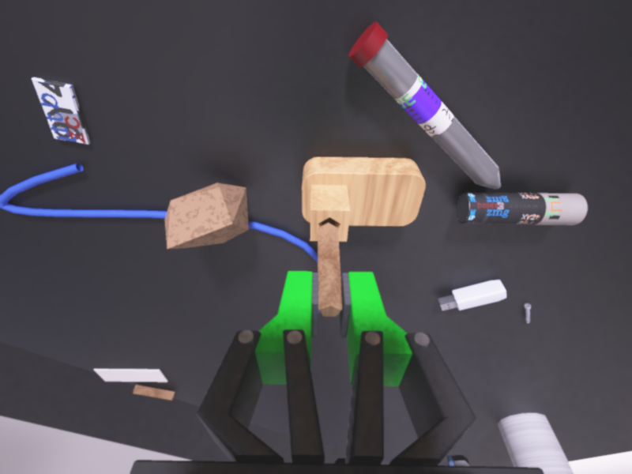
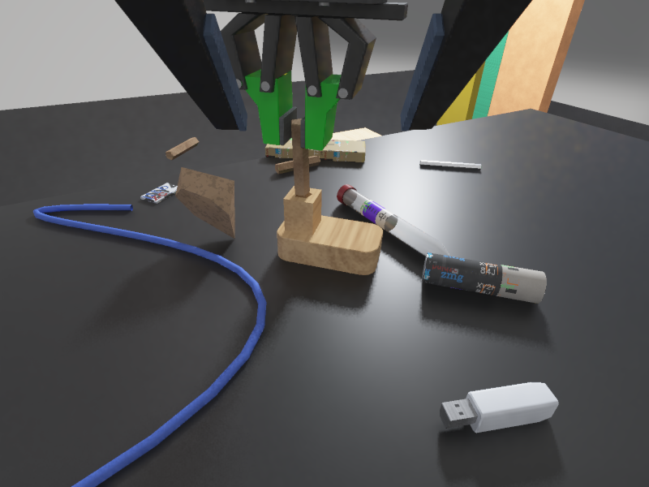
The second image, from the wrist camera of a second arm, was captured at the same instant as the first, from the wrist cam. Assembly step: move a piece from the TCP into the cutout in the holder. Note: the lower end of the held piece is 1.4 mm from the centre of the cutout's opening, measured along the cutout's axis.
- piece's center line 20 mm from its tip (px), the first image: (328, 261)
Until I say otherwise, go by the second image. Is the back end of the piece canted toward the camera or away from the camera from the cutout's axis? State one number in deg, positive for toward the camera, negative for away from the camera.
6
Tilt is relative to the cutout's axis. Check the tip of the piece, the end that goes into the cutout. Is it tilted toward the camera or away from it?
Away from it
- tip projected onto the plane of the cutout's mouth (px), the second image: (301, 194)
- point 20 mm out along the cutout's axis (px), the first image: (330, 254)
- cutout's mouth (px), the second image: (303, 194)
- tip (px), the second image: (301, 192)
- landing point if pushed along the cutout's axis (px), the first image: (327, 227)
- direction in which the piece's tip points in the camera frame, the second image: [0.00, 0.77, 0.64]
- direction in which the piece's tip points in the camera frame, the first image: [0.01, -0.73, 0.68]
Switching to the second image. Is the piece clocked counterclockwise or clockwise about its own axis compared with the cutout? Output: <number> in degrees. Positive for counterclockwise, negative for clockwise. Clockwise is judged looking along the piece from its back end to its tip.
1
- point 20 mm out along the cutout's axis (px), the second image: (302, 163)
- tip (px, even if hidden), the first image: (327, 229)
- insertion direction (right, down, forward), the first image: [0.02, -0.66, 0.75]
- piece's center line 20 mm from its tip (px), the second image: (300, 163)
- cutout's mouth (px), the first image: (329, 226)
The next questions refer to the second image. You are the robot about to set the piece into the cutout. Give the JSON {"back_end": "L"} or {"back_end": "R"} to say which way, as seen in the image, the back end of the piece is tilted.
{"back_end": "L"}
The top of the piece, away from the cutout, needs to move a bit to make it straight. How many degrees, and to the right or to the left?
2° to the right
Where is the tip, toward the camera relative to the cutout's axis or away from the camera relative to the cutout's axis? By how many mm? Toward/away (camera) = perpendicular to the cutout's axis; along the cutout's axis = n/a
toward, 0.5 mm
